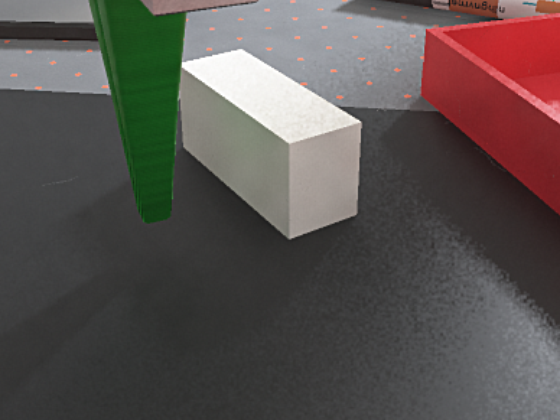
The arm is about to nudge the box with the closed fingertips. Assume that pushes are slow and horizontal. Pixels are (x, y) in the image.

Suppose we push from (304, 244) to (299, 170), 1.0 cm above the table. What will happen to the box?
It slides, and turns counterclockwise by about 10° (seen from above).
